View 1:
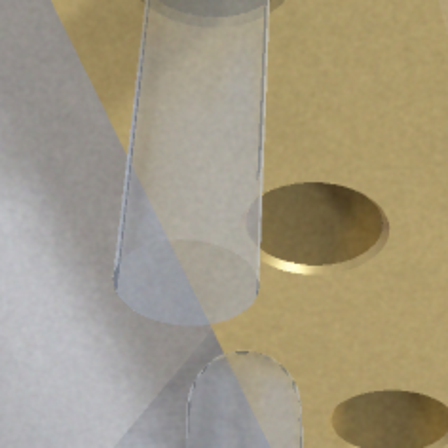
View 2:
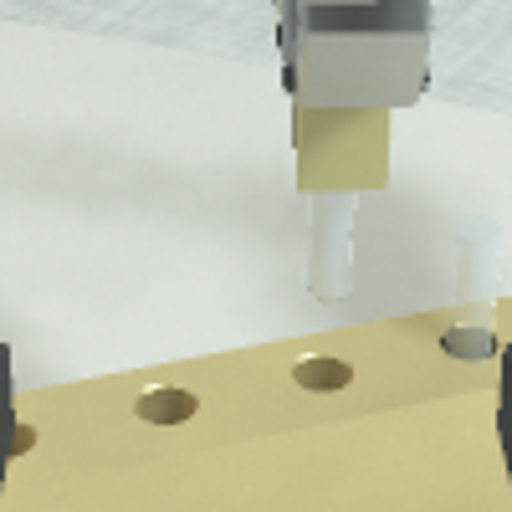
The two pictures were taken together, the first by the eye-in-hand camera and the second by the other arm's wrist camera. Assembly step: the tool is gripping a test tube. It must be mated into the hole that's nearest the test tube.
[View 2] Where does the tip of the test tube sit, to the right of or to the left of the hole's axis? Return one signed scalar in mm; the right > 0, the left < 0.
+1
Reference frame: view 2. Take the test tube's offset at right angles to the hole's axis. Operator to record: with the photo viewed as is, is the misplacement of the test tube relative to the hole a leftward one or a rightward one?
Rightward
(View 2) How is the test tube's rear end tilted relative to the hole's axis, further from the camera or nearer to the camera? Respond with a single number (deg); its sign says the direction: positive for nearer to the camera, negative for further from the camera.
+2
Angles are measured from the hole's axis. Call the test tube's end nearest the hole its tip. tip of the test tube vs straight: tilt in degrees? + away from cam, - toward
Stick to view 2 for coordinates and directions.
+2°
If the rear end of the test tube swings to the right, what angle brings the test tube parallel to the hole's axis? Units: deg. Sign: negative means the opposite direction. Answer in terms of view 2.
0
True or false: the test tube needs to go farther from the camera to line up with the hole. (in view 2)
False
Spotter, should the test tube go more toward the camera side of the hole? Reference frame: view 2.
Yes
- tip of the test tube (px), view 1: (244, 360)
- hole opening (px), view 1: (314, 229)
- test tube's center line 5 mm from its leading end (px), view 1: (244, 420)
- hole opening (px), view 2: (322, 371)
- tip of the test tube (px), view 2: (327, 299)
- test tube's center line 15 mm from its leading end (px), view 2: (330, 233)
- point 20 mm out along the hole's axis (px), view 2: (324, 284)
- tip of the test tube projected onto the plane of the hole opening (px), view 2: (325, 355)
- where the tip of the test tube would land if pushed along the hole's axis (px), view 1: (250, 219)
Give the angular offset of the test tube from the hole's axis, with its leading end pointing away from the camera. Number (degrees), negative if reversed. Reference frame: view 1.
0
